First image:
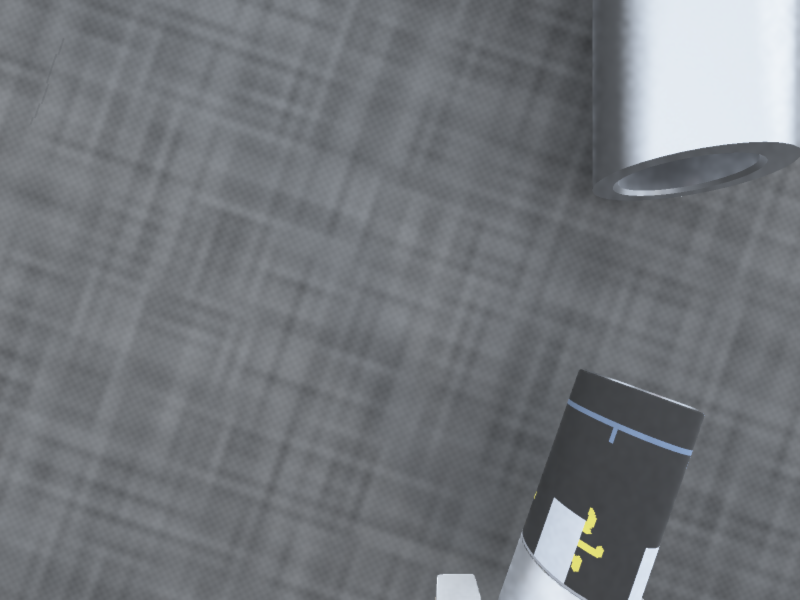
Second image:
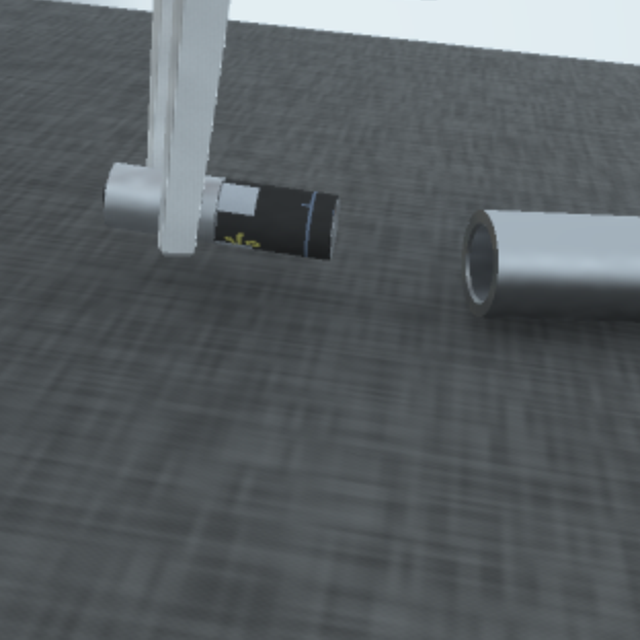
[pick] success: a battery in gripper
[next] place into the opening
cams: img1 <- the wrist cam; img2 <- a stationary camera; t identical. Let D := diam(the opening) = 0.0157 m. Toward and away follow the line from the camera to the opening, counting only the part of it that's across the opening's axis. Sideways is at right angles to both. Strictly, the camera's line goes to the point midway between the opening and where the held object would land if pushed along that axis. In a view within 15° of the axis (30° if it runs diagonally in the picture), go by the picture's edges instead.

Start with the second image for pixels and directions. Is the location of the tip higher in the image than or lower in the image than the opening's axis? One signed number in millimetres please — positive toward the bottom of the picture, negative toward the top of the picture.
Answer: -6.2

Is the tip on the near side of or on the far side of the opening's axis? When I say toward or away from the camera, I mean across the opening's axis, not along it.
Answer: far side

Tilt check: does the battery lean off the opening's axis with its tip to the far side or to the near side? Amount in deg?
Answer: 19 degrees to the near side

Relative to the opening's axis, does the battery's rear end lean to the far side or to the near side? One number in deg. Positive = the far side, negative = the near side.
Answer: 19
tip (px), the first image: (637, 387)
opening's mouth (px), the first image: (681, 177)
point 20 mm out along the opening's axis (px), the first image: (681, 314)
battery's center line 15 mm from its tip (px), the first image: (600, 492)
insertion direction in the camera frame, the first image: [0.00, -1.00, 0.00]
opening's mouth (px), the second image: (479, 263)
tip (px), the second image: (335, 228)
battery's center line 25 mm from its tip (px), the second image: (221, 211)
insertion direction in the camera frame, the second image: [0.99, 0.05, 0.14]
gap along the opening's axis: 29.7 mm
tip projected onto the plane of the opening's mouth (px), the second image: (467, 233)
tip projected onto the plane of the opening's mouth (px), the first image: (637, 167)

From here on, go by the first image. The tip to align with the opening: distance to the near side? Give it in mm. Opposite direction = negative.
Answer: -8.5

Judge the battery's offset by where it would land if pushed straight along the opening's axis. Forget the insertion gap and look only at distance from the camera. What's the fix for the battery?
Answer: Move it away from the camera.

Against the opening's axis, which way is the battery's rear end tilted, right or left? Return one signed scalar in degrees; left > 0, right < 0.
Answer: 15

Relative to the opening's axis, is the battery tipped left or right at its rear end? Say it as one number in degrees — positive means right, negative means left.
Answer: -15
